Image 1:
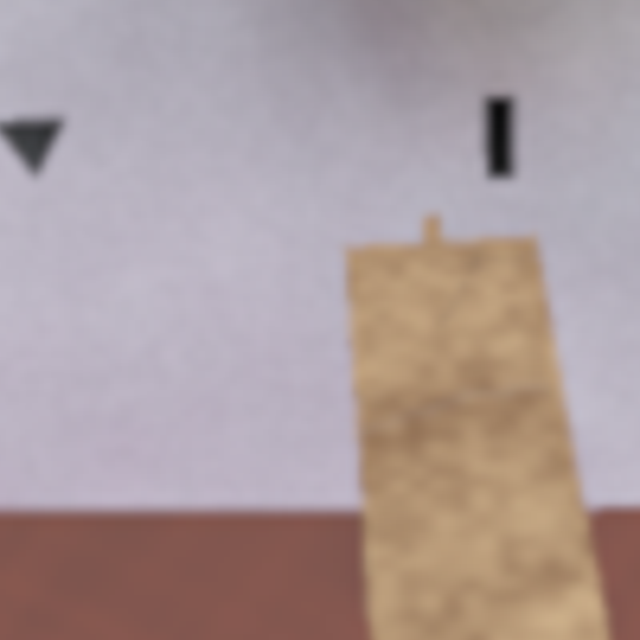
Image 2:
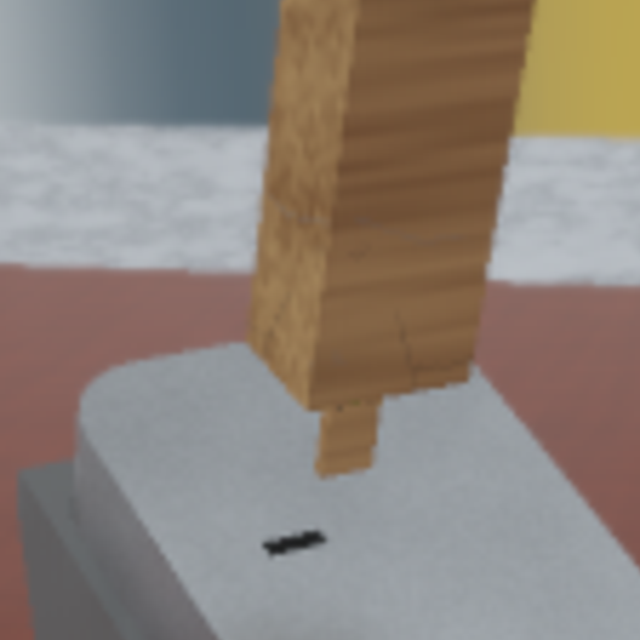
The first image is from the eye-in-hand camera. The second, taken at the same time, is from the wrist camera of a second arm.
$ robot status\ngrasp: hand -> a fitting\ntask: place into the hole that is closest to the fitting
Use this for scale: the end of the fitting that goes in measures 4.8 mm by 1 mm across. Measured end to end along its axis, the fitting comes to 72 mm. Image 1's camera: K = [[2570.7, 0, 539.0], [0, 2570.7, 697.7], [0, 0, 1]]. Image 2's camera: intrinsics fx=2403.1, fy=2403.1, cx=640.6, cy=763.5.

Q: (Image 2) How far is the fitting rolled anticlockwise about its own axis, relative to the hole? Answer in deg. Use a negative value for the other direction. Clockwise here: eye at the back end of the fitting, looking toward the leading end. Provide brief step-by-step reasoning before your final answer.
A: Across its leading end, its midline runs from [317, 475] to [369, 465]
Matched to the hole, that would run from [316, 475] to [369, 465]
So it's rolled about 0°
Answer: 0

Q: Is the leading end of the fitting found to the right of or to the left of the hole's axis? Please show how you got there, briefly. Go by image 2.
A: Leading end at [343, 470], hole at [295, 542]
Gap along the axis ≈ 10.8 mm
Pushed straight in, it lands at [326, 569]
Its miss has a component of 35.1 px to the right
Scale that way ≈ 12.06 px/mm
Offset = 35.1 / 12.06 = 2.9 mm
Answer: right

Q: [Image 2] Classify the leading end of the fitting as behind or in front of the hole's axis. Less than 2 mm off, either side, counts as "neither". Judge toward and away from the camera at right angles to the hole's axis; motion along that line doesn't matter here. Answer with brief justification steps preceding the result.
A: Image 2: leading end at [343, 470], hole at [295, 542]
Image 1: leading end at [432, 250], hole at [499, 138]
Let g be the gap along the axis, d the offset away from image 2's camera, and s the offset to the right in image 2
s ≈ 2.9 mm
In image 2 it looks 6.4 mm out along the axis: 0.75 g + 0.66 d - 0.01 s = 6.4
In image 1 it looks -3.8 mm across the axis (right is positive): 0.85 d - 0.53 s = -3.8
Solving: g = 10.9 mm, d = -2.7 mm
Answer: in front

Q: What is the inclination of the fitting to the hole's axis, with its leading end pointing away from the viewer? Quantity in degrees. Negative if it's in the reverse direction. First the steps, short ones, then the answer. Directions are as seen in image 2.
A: Leading end at [343, 470]
30 mm back along its center line: [390, 130]
If it were straight, that would be at [397, 150]
The difference has a component of 20.3 px away from the viewer
At about 7.54 px/mm, that's 20.3 / 7.54 = 2.7 mm
Its back end leans asin(2.7 / 30) = 5° that way, so its leading end points toward the viewer
Answer: -5
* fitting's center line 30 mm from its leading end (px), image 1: [473, 595]
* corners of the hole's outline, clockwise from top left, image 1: [485, 98], [513, 98], [513, 178], [487, 178]
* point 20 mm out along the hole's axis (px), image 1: [498, 324]
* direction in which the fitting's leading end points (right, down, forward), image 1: [-0.10, -0.68, 0.73]
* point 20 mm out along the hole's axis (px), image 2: [324, 353]
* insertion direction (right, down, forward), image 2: [-0.22, 0.68, 0.70]
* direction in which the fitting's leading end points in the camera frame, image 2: [-0.19, 0.74, 0.64]
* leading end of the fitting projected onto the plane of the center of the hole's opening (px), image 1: [436, 154]
